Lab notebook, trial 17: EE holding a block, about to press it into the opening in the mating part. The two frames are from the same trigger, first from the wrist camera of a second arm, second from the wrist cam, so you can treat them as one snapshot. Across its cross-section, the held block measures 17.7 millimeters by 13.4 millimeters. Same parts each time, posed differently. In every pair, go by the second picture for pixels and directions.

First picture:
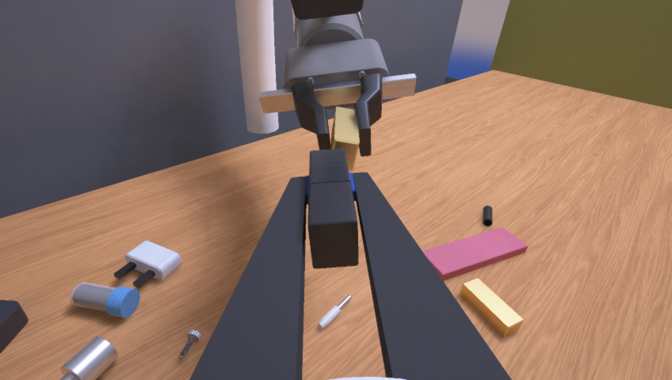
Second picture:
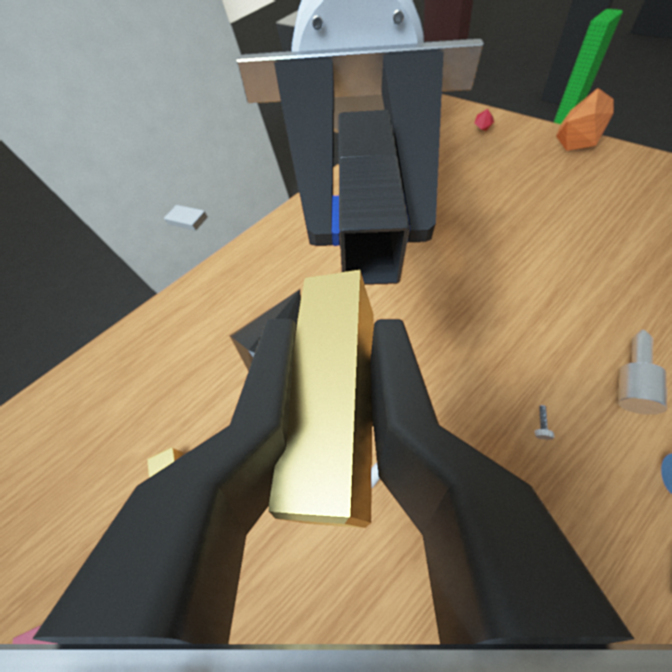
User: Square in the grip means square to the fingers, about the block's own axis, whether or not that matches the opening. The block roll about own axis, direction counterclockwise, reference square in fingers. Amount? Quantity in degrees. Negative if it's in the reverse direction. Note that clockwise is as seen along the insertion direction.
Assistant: 16

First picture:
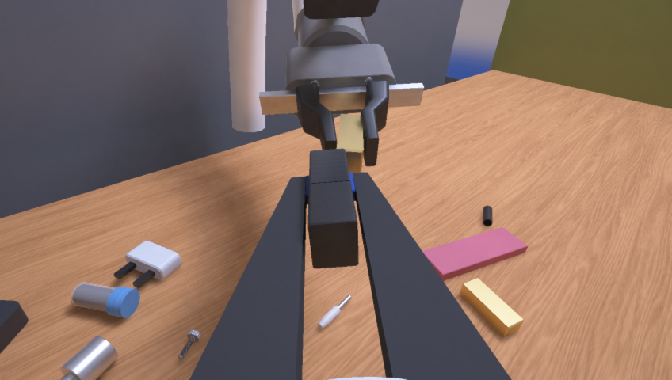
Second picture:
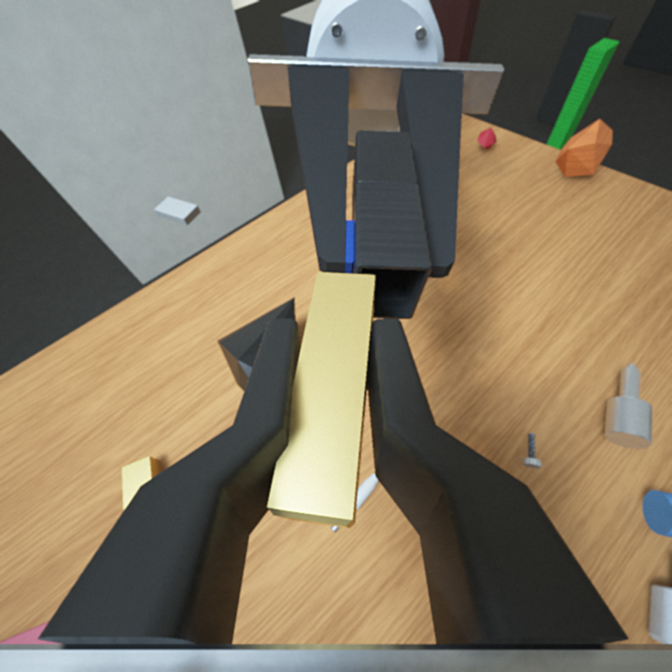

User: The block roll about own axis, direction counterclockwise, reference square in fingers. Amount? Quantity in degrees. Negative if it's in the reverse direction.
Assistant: 4
